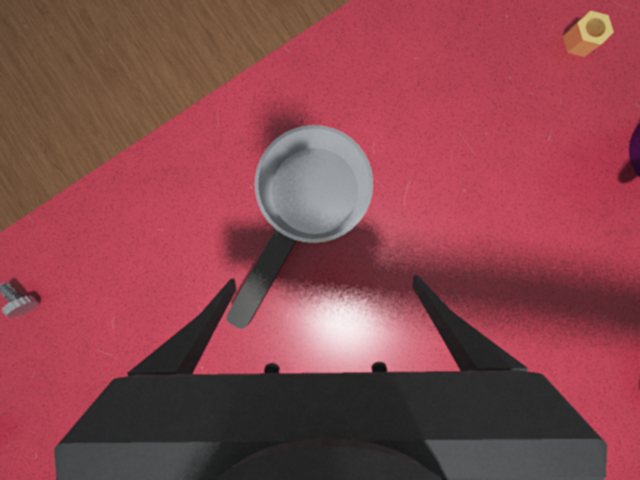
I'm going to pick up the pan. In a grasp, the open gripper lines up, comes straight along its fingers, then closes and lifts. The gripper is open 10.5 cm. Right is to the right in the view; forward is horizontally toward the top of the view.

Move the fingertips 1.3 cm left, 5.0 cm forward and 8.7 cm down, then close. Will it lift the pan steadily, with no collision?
No

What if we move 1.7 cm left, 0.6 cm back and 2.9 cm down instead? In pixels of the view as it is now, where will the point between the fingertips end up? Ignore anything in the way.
[300, 286]

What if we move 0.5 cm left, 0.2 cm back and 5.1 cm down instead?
[317, 276]
